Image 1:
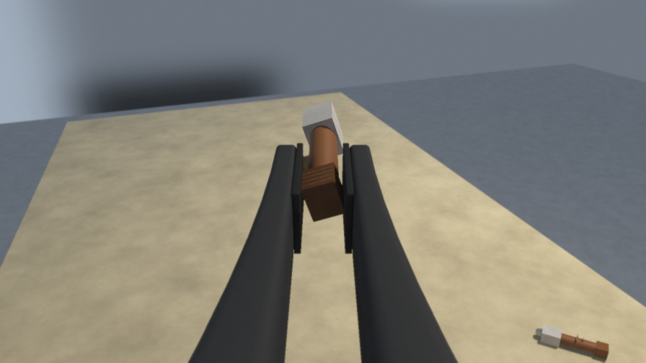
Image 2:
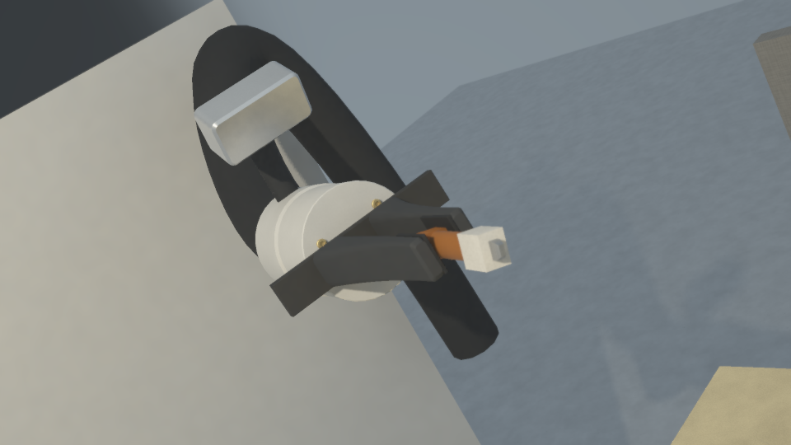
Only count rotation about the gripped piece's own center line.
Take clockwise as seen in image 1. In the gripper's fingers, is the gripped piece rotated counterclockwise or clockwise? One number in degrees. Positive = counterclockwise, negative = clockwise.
18
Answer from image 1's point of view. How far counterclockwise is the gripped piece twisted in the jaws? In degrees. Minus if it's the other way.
18
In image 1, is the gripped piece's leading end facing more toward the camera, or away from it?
away
